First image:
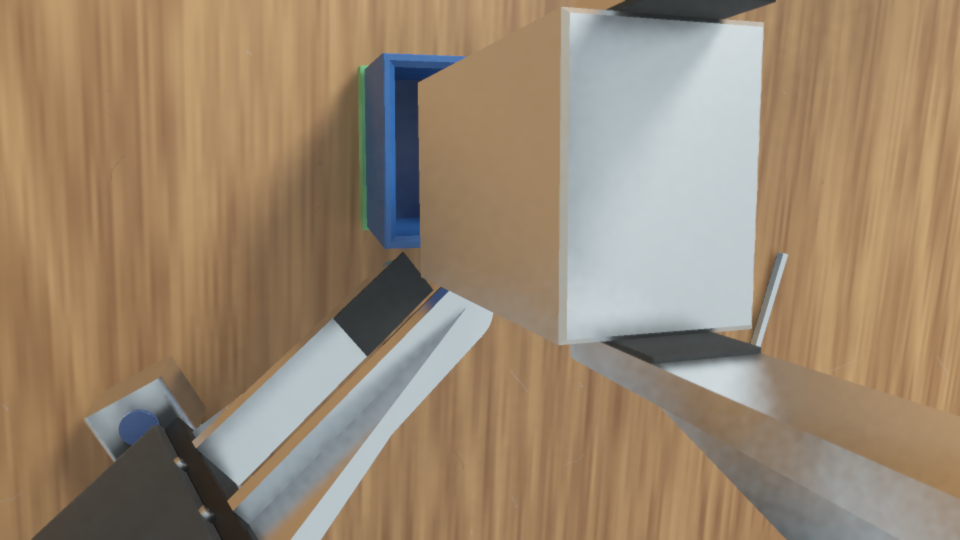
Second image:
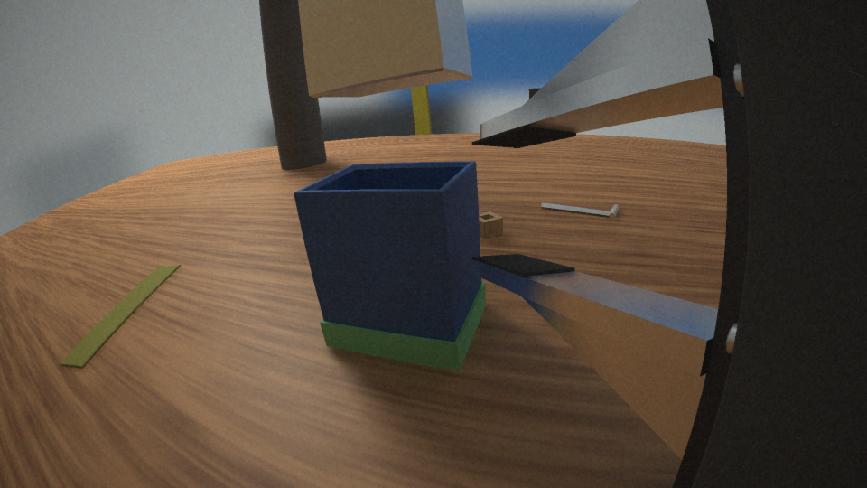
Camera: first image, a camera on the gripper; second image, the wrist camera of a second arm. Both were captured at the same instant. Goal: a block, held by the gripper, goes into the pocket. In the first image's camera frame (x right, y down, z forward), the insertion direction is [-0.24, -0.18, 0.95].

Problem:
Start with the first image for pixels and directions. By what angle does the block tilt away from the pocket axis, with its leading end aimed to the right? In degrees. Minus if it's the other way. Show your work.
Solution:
Leading end at (483, 181)
50 mm back along its center line: (571, 180)
If it were straight, that would be at (551, 197)
The difference has a component of 20.5 px to the right
At about 5.15 px/mm, that's 20.5 / 5.15 = 4.0 mm
Its back end leans asin(4.0 / 50) = 5° that way, so its leading end points to the left
Final answer: -5
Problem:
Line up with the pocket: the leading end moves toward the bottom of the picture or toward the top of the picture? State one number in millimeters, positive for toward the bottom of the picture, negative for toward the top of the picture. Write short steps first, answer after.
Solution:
Leading end at (483, 181), pocket at (455, 153)
Gap along the axis ≈ 31.0 mm
Pushed straight in, it lands at (456, 174)
Its miss has a component of 20.7 px toward the bottom of the picture
Scale that way ≈ 3.52 px/mm
Offset = 20.7 / 3.52 = 5.9 mm
Final answer: -5.9
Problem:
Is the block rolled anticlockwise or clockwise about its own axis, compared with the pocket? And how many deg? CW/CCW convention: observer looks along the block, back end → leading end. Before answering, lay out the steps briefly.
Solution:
Across its leading end, its midline runs from (482, 89) to (483, 269)
Matched to the pocket, that would run from (482, 89) to (483, 269)
So it's rolled about 0°
Final answer: 0 degrees
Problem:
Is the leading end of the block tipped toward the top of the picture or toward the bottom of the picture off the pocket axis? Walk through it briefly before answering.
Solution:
Leading end at (483, 181)
50 mm back along its center line: (571, 180)
If it were straight, that would be at (551, 197)
The difference has a component of 16.8 px toward the top of the picture
At about 5.48 px/mm, that's 16.8 / 5.48 = 3.1 mm
Its back end leans asin(3.1 / 50) = 4° that way, so its leading end points toward the bottom of the picture
Final answer: down
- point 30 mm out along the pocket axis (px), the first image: (481, 156)
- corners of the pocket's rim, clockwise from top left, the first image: (395, 66), (513, 70), (510, 234), (396, 236)
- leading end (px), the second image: (394, 85)
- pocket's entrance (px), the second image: (388, 174)
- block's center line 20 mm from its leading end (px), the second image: (386, 29)
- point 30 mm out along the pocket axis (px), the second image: (378, 90)
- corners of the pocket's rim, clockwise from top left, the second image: (307, 189), (355, 165), (464, 163), (435, 187)
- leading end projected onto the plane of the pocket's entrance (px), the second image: (403, 174)
